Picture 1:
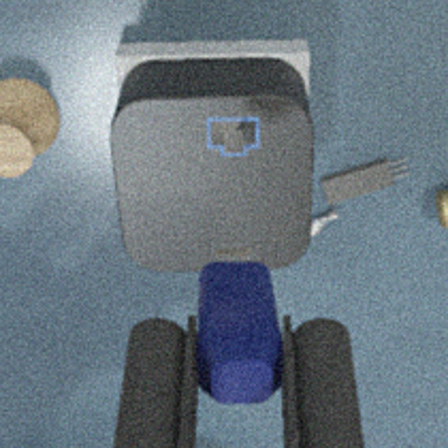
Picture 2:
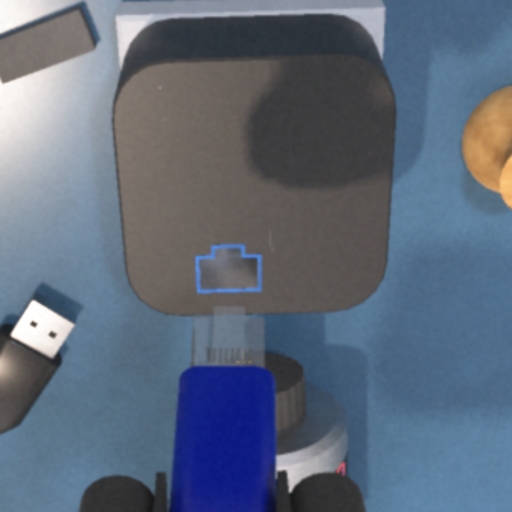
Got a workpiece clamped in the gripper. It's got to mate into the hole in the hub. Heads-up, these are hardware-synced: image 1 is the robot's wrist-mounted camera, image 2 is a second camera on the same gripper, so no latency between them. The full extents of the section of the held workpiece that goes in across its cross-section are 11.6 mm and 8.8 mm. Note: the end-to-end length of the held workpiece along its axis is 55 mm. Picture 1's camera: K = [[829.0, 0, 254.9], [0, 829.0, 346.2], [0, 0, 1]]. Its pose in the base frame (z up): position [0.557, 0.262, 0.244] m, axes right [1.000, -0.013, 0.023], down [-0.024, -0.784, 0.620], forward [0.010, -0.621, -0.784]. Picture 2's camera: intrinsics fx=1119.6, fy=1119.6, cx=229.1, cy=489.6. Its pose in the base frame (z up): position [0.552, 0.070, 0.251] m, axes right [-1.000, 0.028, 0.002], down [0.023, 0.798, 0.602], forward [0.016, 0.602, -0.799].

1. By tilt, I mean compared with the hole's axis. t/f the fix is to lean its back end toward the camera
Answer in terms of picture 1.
false
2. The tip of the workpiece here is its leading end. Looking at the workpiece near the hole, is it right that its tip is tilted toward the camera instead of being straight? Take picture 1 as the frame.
No
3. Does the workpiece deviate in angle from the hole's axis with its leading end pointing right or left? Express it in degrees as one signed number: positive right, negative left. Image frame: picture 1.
-1
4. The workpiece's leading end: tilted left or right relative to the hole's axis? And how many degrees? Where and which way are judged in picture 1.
1° left
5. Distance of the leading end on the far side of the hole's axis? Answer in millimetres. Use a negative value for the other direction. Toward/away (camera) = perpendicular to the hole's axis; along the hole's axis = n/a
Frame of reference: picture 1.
11.1
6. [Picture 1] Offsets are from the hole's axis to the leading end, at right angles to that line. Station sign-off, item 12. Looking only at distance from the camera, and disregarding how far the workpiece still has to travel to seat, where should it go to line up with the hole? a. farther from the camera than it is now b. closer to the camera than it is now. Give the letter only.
b
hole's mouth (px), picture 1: [233, 133]
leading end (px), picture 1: [233, 261]
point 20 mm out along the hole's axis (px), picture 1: [233, 168]
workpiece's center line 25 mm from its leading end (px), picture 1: [236, 308]
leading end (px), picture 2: [229, 331]
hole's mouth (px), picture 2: [228, 273]
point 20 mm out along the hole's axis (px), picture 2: [228, 320]
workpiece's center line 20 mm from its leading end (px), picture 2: [226, 415]
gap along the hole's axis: 44.2 mm
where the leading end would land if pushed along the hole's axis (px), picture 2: [229, 222]
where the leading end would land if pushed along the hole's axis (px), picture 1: [233, 172]
